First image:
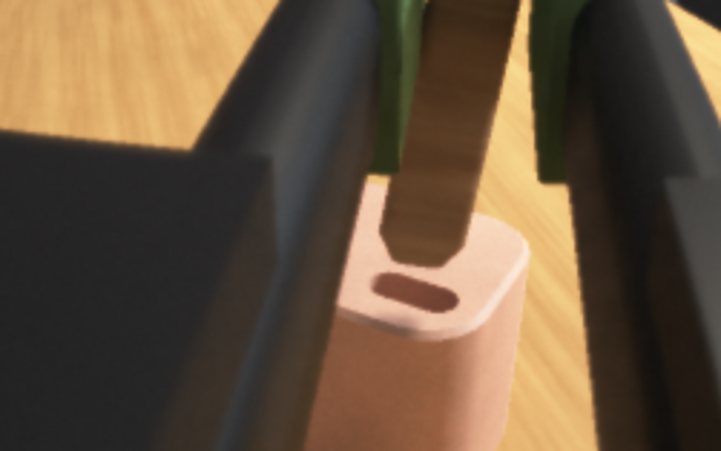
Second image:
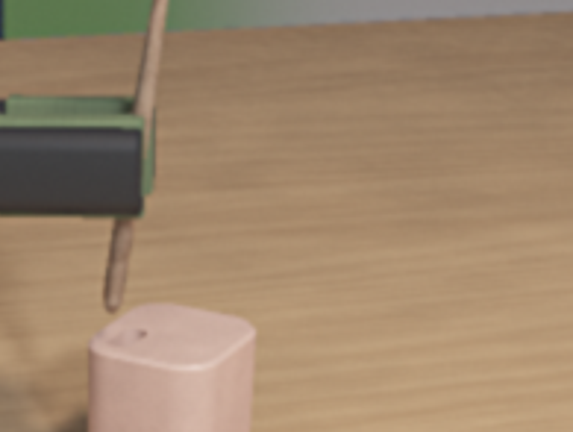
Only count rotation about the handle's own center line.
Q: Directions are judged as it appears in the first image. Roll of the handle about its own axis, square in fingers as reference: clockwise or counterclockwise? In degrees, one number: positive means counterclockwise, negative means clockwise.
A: 8
